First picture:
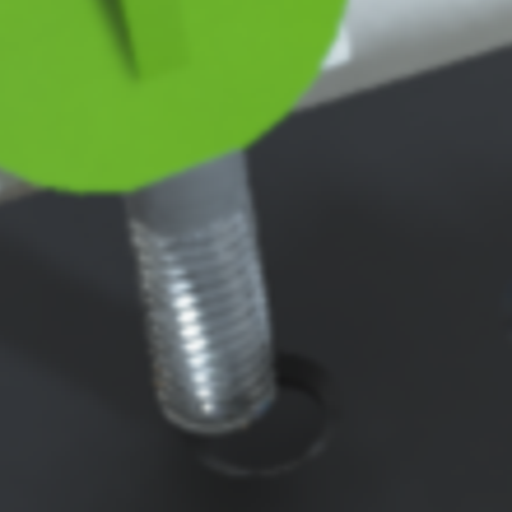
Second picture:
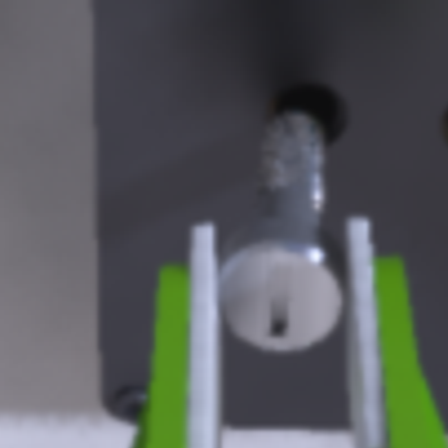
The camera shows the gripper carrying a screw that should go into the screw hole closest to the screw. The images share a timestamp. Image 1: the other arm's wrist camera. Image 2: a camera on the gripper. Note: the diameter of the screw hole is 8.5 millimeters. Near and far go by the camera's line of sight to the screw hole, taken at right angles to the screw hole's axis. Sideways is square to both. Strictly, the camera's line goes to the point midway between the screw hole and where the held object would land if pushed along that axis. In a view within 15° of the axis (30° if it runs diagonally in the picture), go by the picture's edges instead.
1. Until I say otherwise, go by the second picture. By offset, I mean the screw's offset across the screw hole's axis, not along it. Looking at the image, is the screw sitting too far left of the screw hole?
Yes

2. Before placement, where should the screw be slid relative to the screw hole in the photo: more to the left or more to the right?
It should be slid more to the right.

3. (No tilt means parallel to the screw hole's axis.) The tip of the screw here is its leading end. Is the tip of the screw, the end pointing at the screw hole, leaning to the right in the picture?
Yes

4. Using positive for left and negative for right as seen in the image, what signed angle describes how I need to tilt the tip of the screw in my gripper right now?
4°

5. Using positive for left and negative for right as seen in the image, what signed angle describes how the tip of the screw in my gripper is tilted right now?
-4°

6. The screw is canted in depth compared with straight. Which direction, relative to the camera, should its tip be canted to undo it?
Toward the camera

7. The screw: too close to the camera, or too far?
Too far
